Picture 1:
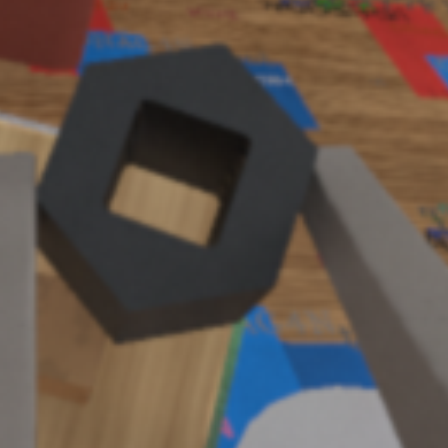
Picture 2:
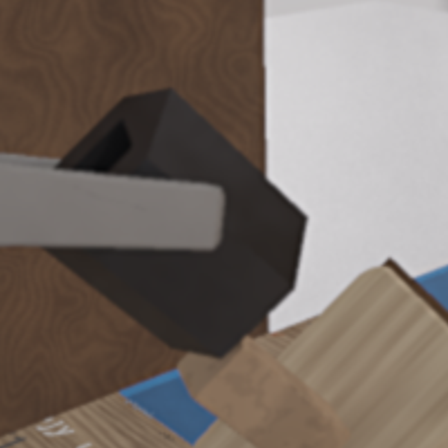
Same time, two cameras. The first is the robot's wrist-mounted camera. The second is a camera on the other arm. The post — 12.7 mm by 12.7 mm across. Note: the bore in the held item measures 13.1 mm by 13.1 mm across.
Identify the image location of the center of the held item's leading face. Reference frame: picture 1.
(156, 227)
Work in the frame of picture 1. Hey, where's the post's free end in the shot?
(60, 328)
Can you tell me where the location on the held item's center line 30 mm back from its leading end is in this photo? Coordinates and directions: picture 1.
(176, 175)
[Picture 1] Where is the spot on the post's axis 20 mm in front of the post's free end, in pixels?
(61, 306)
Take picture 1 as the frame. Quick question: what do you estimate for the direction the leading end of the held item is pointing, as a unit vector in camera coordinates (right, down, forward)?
[-0.04, 0.37, 0.93]
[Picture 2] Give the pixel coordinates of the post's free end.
(209, 356)
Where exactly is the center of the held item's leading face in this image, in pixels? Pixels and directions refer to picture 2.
(240, 284)
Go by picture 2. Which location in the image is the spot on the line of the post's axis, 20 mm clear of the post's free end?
(126, 290)
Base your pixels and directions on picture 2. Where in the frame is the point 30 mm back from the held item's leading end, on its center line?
(105, 169)
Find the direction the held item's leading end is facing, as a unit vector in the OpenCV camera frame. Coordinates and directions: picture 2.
[0.66, 0.59, 0.47]
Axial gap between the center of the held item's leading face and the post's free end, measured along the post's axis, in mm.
10.1 mm
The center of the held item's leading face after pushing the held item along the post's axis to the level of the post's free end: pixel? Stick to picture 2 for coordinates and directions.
(281, 319)
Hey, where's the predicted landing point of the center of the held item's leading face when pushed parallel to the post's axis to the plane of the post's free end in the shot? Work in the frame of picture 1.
(151, 242)
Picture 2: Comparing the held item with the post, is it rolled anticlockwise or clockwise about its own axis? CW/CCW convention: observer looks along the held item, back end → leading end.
Clockwise
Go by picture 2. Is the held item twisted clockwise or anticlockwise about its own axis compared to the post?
Clockwise
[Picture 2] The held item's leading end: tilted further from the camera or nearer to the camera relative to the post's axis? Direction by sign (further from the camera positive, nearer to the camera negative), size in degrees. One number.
0
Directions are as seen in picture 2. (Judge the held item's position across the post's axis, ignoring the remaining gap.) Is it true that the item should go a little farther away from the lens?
Yes
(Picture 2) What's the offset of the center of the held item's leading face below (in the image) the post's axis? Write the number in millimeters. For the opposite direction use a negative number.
-12.7
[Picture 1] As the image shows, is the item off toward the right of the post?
Yes
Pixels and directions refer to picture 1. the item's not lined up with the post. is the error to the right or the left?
to the right
